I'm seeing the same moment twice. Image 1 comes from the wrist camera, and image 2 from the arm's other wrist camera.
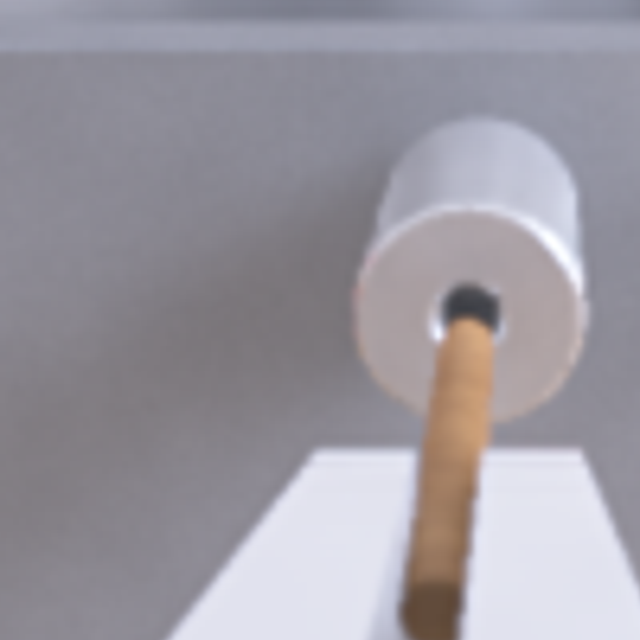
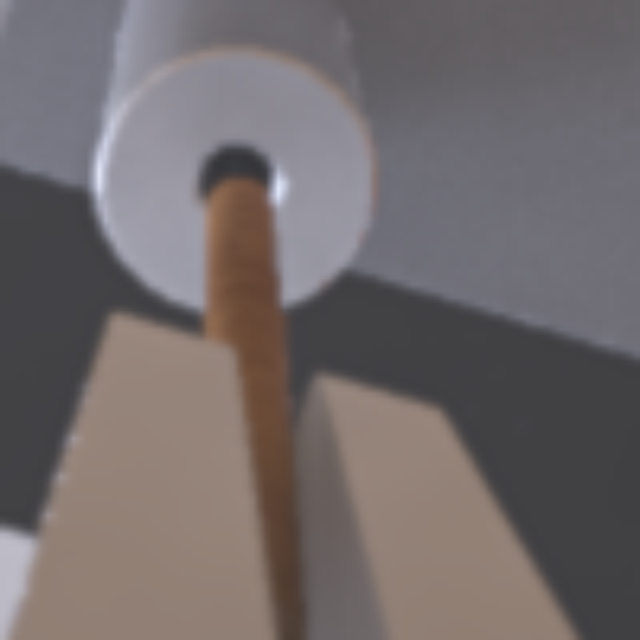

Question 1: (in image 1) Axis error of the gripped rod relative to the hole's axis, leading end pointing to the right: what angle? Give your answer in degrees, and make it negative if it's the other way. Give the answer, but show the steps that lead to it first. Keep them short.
Leading end at (466, 347)
50 mm back along its center line: (436, 612)
If it were straight, that would be at (436, 612)
The difference has a component of 0.0 px to the right
At about 18.24 px/mm, that's 0.0 / 18.24 = 0.0 mm
Its tail end leans asin(0.0 / 50) = 0° that way
So: 0
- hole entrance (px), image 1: (469, 317)
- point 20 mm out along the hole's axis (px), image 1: (460, 395)
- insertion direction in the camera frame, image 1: [0.00, -0.28, 0.96]
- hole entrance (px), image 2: (236, 184)
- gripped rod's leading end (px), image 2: (240, 211)
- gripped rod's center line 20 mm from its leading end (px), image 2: (244, 338)
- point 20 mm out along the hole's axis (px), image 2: (240, 300)
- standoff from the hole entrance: 6.5 mm
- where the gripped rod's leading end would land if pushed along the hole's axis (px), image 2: (239, 177)
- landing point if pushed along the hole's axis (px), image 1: (469, 323)
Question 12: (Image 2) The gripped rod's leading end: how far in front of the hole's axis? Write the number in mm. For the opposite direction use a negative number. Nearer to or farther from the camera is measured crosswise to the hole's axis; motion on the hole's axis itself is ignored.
0.5
